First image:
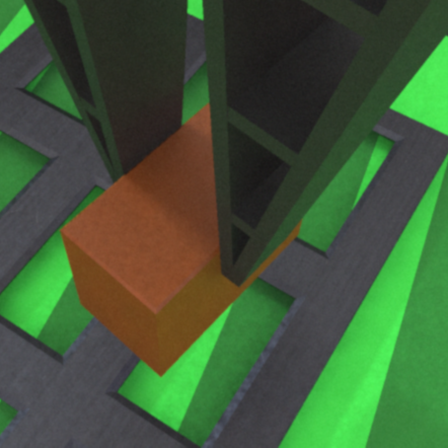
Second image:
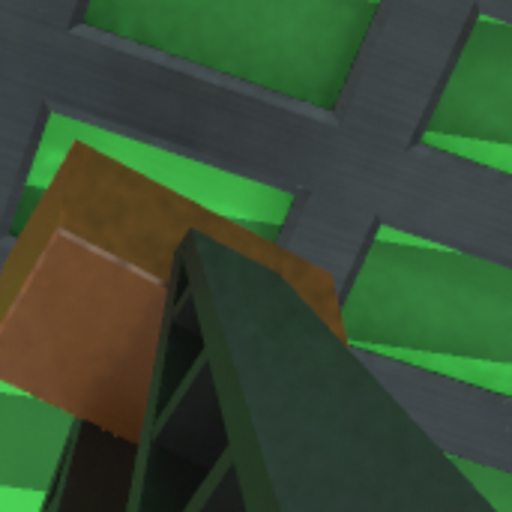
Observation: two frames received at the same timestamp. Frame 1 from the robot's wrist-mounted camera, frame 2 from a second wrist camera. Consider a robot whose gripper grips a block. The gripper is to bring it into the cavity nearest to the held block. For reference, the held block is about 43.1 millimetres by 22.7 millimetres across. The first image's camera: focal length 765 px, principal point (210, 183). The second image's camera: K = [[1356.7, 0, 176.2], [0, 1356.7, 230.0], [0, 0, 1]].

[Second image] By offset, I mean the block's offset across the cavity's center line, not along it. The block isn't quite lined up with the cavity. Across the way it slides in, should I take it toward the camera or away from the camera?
away

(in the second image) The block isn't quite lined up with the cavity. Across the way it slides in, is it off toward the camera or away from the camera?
toward

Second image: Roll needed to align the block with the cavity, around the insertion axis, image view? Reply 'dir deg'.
ccw 9

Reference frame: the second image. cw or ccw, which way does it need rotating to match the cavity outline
ccw

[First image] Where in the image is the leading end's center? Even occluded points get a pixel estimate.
(192, 269)

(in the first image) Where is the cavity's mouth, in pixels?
(209, 341)

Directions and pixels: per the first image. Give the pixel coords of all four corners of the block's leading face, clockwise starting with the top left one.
(84, 305), (220, 179), (294, 235), (160, 374)

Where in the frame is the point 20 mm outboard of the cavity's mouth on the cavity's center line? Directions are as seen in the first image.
(211, 306)

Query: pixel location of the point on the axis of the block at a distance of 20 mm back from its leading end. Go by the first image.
(193, 222)

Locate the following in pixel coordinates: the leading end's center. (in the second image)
(168, 267)

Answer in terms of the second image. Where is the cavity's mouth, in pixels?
(151, 217)

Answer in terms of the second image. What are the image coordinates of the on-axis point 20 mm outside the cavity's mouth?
(152, 266)

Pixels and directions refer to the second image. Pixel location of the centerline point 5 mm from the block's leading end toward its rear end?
(167, 282)

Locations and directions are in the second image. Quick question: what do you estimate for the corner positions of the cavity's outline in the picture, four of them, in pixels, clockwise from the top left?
(50, 113), (296, 197), (245, 314), (7, 236)

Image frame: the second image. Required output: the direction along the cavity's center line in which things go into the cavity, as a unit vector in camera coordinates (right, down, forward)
[-0.02, -0.40, 0.92]

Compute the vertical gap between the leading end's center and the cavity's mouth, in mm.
30.9

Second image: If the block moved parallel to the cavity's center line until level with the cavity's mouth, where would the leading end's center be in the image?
(165, 190)

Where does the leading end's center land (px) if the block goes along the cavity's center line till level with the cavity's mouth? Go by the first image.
(192, 328)

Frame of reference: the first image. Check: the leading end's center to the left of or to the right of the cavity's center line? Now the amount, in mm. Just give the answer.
4.4 mm left

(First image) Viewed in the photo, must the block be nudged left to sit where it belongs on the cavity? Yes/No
No
